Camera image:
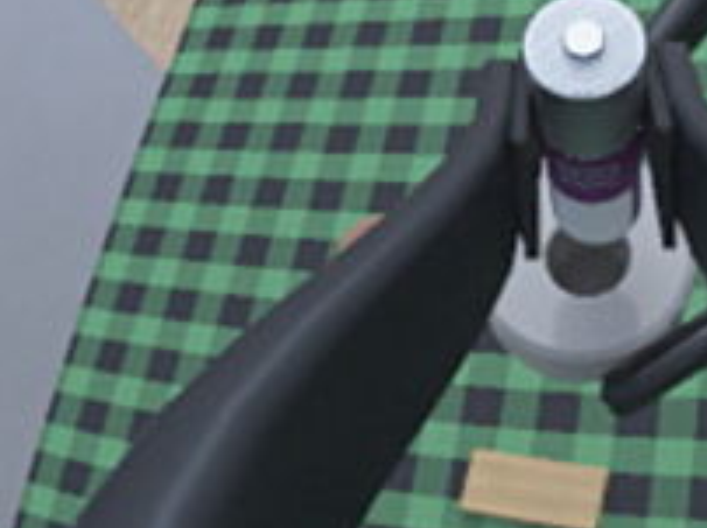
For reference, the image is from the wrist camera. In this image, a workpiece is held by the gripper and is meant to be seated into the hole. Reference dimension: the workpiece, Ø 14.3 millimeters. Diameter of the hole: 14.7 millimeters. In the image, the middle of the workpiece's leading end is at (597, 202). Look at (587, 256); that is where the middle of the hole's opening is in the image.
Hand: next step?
Shift the workpiece 2.4 mm left and 3.6 mm to the near side. Then guide it straight in.
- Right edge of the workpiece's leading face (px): (641, 197)
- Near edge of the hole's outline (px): (591, 296)
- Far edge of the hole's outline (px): (584, 217)
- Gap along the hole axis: 15.7 mm
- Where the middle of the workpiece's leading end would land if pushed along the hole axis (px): (599, 235)
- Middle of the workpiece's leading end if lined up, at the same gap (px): (584, 224)
